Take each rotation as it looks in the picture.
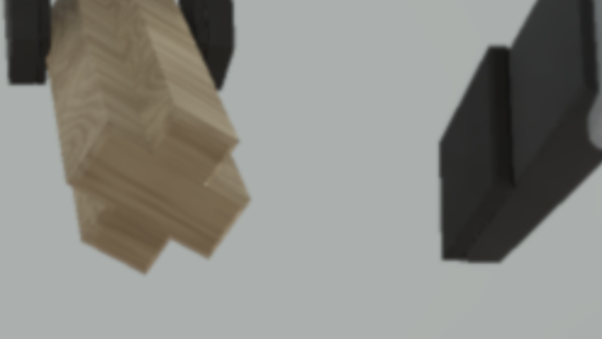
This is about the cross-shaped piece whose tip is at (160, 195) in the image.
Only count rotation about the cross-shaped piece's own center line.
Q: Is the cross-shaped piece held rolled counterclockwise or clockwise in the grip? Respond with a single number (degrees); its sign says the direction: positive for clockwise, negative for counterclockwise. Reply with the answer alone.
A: +29.0
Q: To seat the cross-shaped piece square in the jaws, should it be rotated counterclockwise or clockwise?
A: counterclockwise
